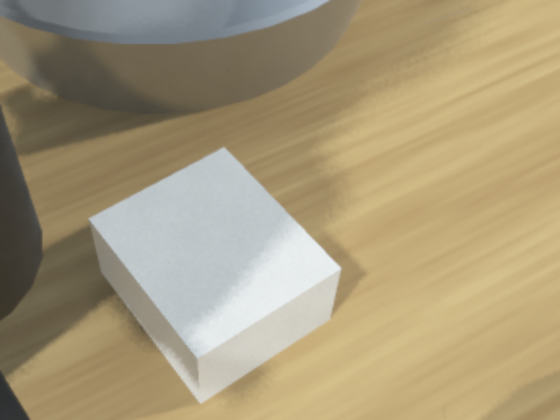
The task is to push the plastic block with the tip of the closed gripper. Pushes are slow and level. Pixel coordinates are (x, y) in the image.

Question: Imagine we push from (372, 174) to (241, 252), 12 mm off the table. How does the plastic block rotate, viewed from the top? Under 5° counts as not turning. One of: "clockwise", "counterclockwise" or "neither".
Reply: neither
